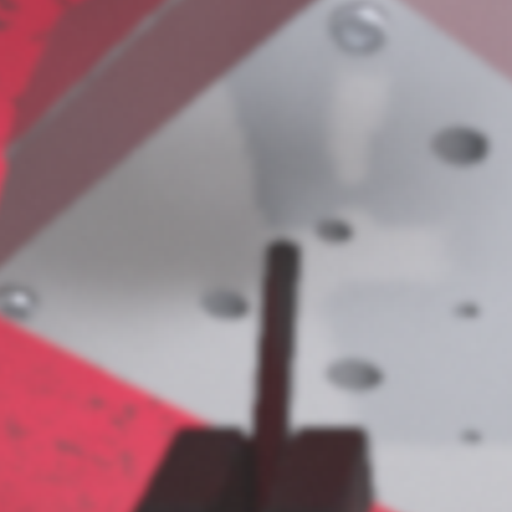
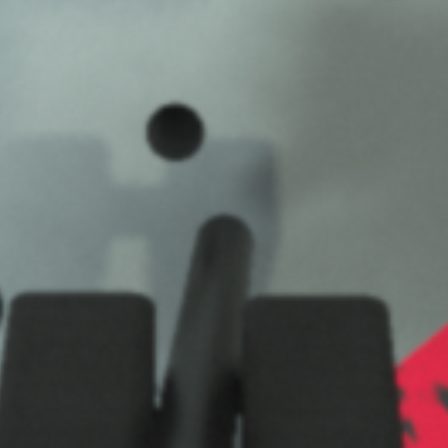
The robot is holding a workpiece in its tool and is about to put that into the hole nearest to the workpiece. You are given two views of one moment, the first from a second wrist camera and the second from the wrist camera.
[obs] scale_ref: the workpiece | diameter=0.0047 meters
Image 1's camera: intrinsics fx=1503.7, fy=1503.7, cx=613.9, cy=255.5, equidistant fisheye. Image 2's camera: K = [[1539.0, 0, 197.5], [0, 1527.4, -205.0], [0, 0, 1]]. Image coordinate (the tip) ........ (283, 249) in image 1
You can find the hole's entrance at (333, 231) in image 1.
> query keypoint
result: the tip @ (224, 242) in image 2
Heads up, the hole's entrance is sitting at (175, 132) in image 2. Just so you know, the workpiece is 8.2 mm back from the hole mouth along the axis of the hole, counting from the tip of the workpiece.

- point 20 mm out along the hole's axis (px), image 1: (318, 359)
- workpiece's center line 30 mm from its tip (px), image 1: (268, 461)
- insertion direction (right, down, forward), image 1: [-0.02, -0.79, 0.61]
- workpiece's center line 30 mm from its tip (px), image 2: (201, 386)
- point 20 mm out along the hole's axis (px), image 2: (166, 196)
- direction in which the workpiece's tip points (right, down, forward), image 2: [0.06, 0.00, 1.00]
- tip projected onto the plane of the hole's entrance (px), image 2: (224, 213)
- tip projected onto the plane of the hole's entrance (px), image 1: (291, 198)

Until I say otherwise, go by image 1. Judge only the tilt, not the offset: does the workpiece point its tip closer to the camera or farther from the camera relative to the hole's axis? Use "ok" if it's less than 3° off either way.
ok

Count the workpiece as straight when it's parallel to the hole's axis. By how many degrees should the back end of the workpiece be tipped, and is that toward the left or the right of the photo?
3°, toward the left.

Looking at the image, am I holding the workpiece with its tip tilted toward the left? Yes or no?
Yes

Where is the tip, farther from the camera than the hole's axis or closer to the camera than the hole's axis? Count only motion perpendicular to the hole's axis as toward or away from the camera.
closer

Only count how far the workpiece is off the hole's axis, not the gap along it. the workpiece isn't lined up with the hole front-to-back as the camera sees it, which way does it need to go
back, away from the camera

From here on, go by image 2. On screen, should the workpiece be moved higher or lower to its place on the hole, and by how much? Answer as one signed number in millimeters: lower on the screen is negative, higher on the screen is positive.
+7.0 mm

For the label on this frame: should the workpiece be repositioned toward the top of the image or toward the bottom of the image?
Top
